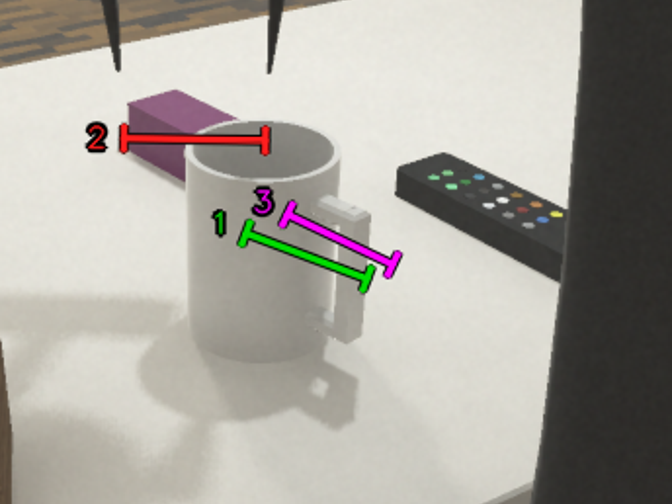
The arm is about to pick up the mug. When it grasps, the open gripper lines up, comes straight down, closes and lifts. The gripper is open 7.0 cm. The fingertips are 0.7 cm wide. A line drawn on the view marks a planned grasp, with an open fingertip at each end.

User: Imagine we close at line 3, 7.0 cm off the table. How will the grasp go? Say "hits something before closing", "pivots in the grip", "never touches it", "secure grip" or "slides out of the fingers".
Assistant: secure grip
